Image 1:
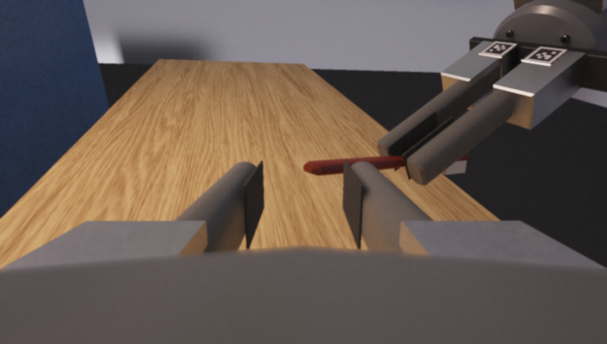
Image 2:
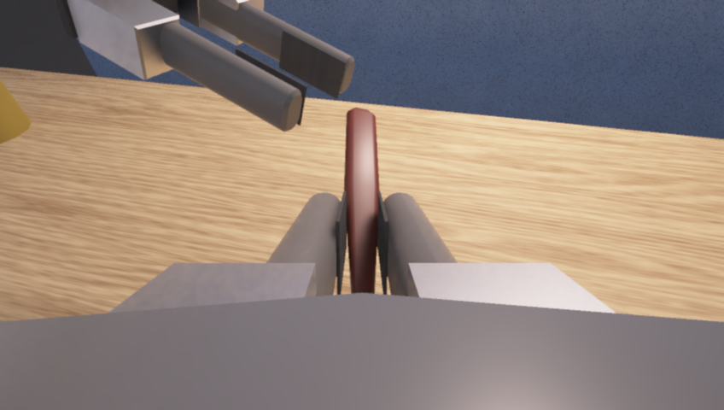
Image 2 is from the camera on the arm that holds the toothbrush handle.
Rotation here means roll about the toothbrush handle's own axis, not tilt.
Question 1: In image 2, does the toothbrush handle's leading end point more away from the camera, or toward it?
Away
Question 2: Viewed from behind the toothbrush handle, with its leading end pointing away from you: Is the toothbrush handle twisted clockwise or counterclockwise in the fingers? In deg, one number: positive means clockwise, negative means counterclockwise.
15.2
